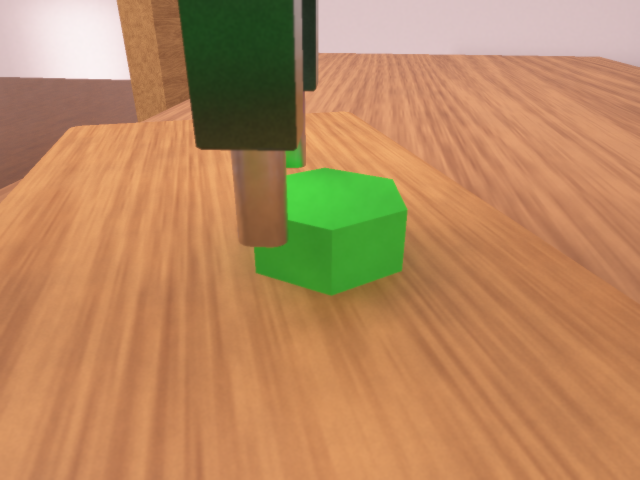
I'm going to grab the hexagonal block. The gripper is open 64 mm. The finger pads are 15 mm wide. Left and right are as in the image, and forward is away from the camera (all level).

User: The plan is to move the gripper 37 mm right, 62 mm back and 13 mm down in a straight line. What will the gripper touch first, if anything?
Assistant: The hexagonal block
